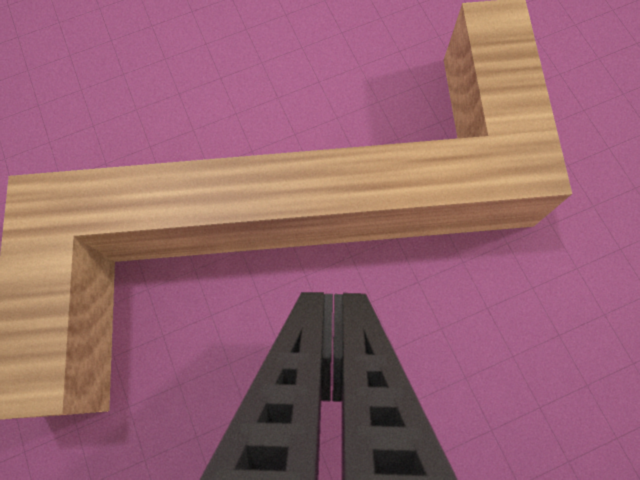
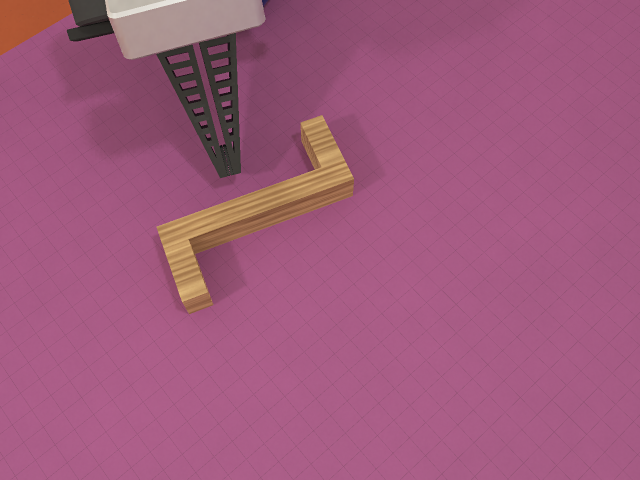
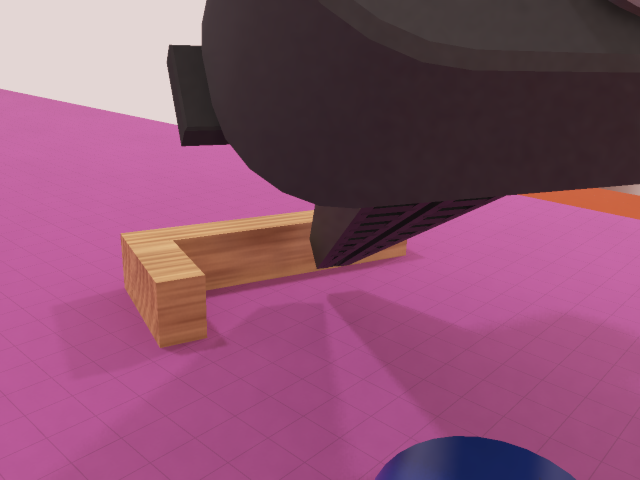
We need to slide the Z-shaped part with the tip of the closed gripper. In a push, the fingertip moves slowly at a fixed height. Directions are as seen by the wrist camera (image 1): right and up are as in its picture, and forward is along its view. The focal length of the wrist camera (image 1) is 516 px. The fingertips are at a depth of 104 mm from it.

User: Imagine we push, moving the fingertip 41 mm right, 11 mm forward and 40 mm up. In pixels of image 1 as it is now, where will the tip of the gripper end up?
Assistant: (514, 129)

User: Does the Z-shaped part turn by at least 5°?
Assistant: Yes

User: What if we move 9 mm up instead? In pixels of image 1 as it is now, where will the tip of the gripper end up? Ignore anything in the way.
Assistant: (331, 268)
